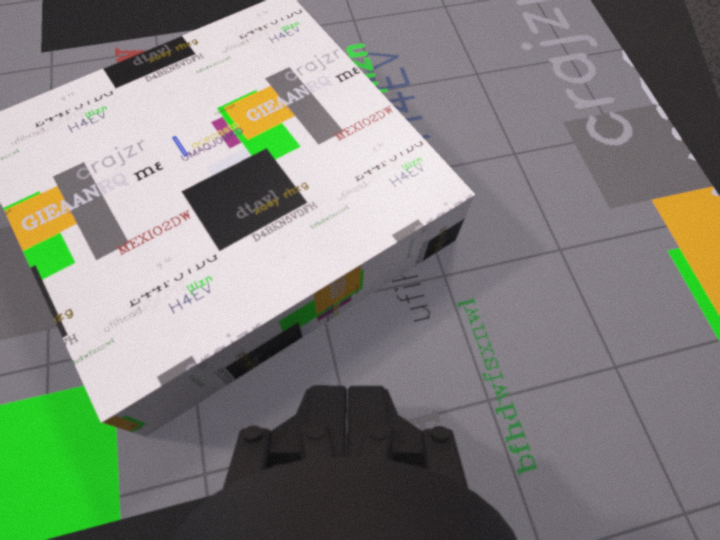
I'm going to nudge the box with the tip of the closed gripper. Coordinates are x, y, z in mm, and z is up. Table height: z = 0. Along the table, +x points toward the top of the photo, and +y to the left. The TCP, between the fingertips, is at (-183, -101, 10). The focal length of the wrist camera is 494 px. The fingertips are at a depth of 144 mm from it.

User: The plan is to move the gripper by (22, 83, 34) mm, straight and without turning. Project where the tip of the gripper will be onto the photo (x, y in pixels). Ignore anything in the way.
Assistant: (5, 301)

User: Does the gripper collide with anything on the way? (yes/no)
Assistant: yes
